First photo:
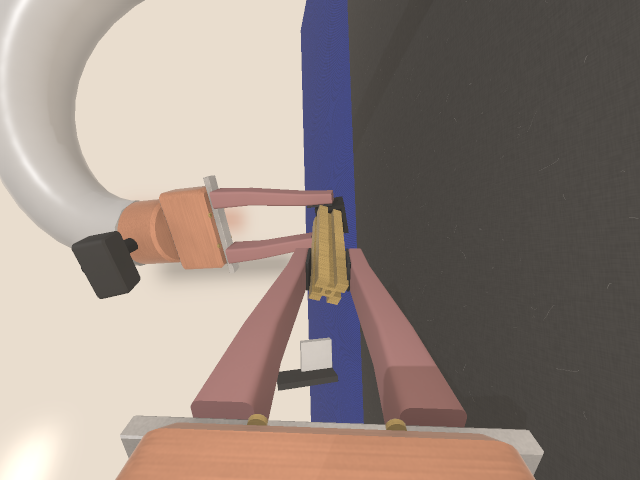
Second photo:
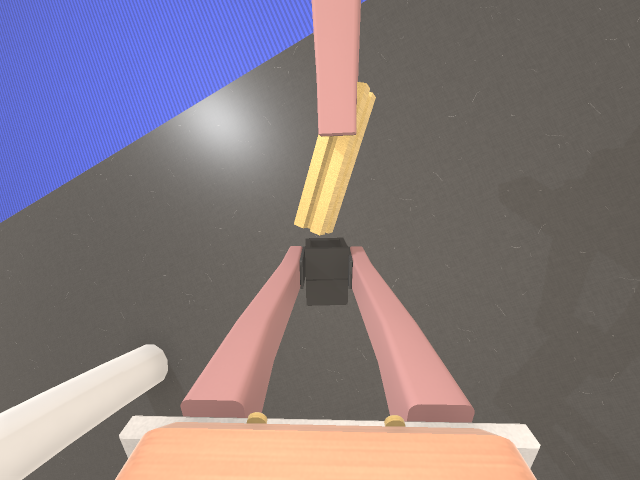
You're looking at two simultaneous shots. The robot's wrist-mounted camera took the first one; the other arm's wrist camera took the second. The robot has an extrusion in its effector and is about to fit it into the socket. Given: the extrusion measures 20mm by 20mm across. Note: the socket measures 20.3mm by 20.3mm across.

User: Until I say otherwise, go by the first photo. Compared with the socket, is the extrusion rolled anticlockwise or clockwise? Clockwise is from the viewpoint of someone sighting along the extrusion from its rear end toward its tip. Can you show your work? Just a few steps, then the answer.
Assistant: Across its tip, its midline runs from (316,213) to (337,220)
Matched to the socket, that would run from (316,218) to (337,215)
So it's rolled about 30° clockwise
Answer: Clockwise
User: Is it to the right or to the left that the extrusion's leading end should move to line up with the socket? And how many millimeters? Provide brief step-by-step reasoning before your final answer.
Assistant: Tip at (326,217), socket at (331,221)
Gap along the axis ≈ 11.2 mm
Pushed straight in, it lands at (326,213)
Its miss has a component of 5.0 px to the left
Scale that way ≈ 1.05 px/mm
Offset = 5.0 / 1.05 = 4.8 mm
Answer: 4.8 mm right
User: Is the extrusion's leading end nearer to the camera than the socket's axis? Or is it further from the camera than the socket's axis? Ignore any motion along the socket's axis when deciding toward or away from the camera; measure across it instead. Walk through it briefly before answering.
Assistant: The first photo: tip at (326,217), socket at (331,221)
The second photo: tip at (313,228), socket at (325,242)
Let g be the gap along the axis, d the offset away from the first photo's camera, and s the offset to the right in the first photo
s ≈ -4.8 mm
In the first photo it looks -4.2 mm out along the axis: 0.29 g + 0.96 d + 0.03 s = -4.2
In the second photo it looks 9.7 mm out along the axis: 0.96 g - 0.03 d + 0.26 s = 9.7
Solving: g = 11.2 mm, d = -7.6 mm
Answer: Nearer
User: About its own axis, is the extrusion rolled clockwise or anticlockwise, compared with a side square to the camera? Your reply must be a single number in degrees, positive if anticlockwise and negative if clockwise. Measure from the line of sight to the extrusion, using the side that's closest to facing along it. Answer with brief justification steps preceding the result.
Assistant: Across its tip, its midline runs from (316,213) to (337,220)
Square to the camera, that would run from (315,217) to (337,216)
So it's rolled about 21° clockwise
Answer: -21
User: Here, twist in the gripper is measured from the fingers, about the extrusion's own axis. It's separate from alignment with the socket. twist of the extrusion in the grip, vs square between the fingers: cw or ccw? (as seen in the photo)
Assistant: cw
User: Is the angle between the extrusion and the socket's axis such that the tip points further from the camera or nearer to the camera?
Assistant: Nearer
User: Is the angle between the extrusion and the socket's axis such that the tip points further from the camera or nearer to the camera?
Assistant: Nearer
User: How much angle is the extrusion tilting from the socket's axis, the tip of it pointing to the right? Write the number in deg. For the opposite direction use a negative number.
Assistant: -1
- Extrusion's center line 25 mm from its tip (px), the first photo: (327,233)
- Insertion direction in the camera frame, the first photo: [0.03, -0.36, 0.93]
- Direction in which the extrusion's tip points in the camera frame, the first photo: [0.01, -0.62, 0.79]
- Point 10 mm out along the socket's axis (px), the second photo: (325,228)
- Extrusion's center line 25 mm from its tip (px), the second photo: (324,192)
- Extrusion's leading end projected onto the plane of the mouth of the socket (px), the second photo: (313,244)
